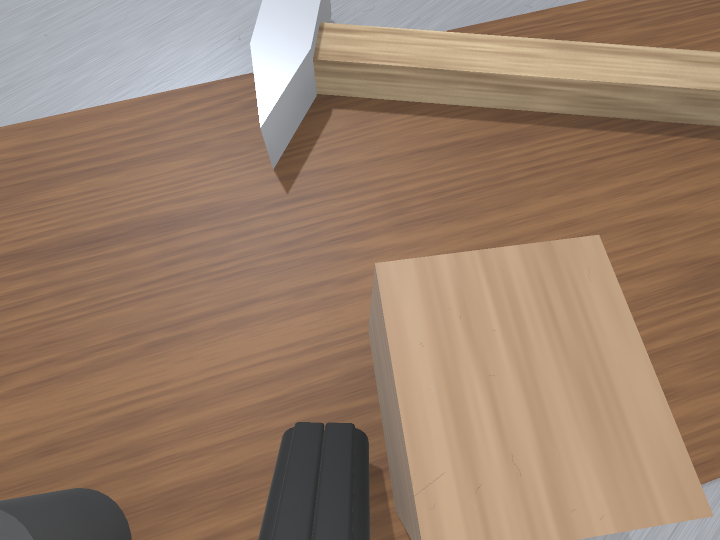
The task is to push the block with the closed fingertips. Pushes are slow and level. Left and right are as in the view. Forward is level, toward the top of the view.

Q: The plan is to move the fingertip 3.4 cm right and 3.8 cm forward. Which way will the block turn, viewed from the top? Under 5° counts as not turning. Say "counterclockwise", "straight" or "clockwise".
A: clockwise

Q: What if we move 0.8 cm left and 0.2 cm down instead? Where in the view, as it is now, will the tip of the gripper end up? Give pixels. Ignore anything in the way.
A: (300, 452)

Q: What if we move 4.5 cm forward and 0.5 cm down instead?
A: (330, 317)
